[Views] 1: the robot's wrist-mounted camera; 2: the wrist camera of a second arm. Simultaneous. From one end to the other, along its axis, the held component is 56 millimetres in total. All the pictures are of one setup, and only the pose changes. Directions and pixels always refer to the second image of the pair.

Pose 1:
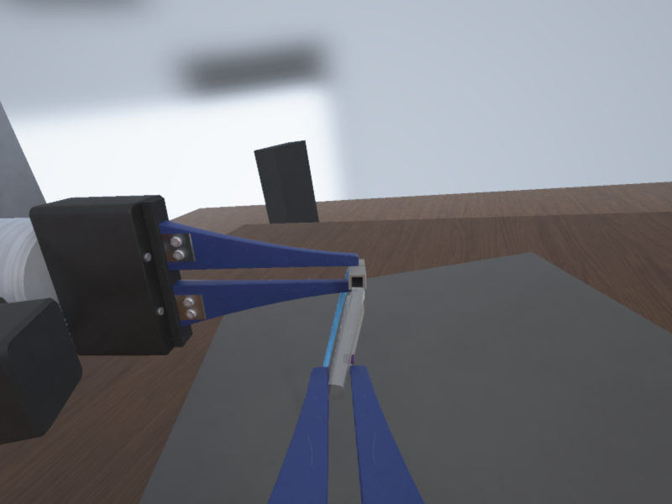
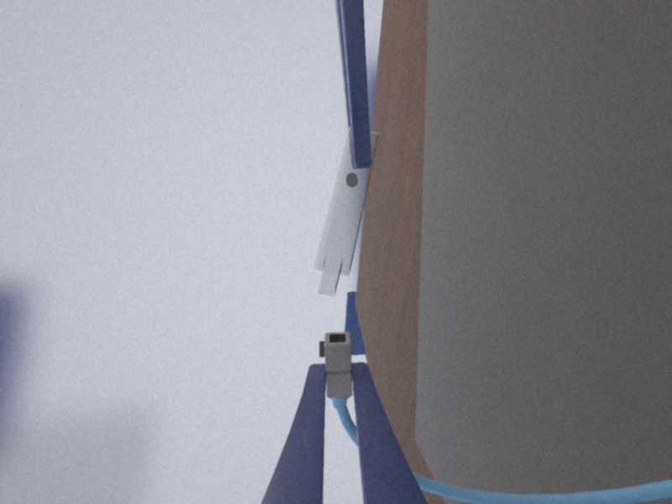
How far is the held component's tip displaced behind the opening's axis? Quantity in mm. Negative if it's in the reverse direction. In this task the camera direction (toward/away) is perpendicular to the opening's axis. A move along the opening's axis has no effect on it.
0
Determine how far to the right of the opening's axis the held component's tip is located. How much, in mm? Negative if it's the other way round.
-3
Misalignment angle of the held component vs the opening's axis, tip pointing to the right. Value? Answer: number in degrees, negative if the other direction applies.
-13
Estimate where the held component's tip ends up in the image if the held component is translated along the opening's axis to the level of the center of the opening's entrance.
(328, 338)
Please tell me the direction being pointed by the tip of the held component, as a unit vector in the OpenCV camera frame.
[-0.21, 0.88, 0.43]
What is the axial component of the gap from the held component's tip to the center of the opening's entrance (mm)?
19

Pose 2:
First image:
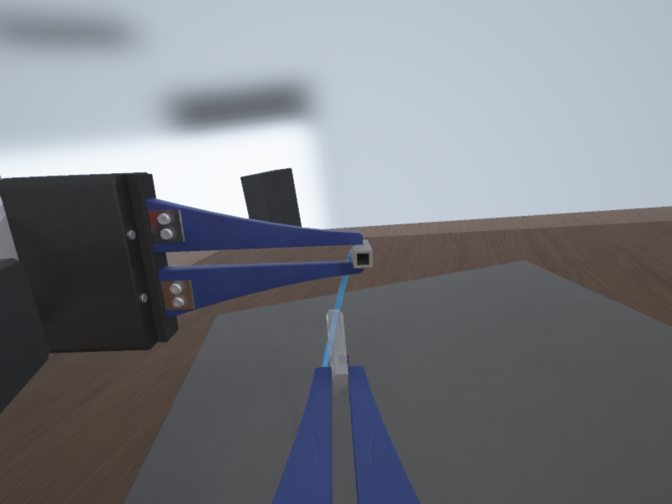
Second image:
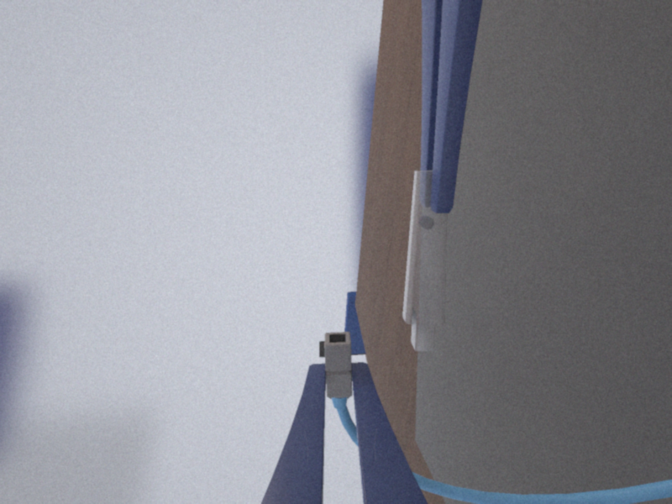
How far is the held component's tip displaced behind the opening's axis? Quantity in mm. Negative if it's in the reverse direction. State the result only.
-12
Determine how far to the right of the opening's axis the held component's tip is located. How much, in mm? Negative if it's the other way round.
30
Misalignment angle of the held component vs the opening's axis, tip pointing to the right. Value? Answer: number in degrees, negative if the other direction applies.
-1
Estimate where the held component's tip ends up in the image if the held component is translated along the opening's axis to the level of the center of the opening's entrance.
(421, 359)
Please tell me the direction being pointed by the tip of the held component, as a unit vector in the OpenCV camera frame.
[0.01, 0.97, 0.24]
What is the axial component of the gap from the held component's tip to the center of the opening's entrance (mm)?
5

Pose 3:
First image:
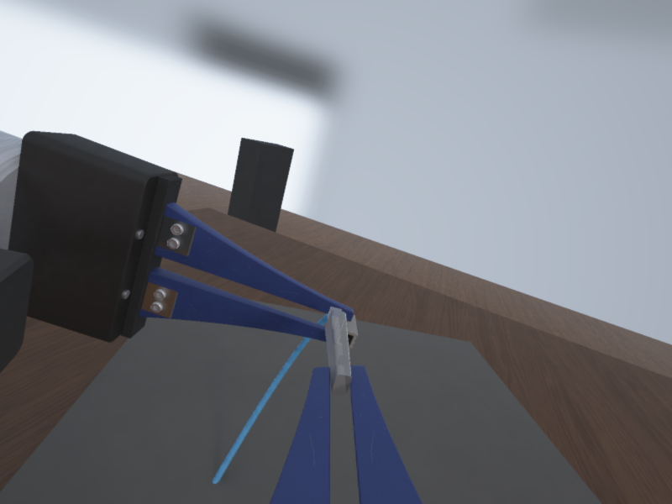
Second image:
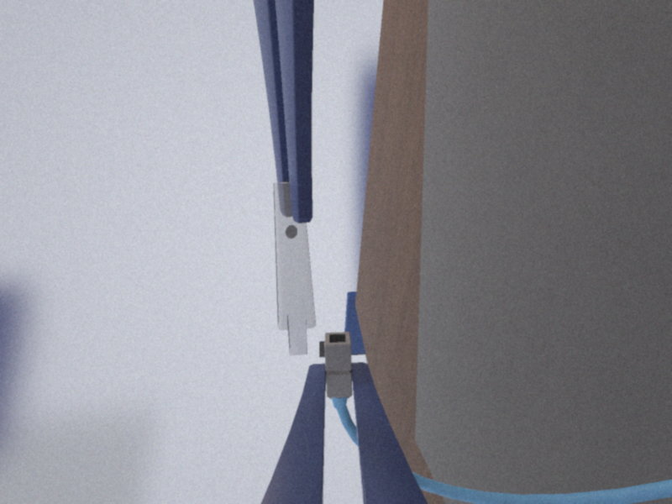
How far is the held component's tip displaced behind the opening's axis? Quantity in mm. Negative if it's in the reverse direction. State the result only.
-11
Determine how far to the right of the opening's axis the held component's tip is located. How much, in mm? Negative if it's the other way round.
-14
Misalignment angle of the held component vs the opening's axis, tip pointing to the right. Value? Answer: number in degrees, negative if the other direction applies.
0
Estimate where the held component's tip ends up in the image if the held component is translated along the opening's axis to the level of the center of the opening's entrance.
(299, 357)
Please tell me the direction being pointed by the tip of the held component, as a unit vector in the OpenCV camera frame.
[0.03, 0.97, 0.24]
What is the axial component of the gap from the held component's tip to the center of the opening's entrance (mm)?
3
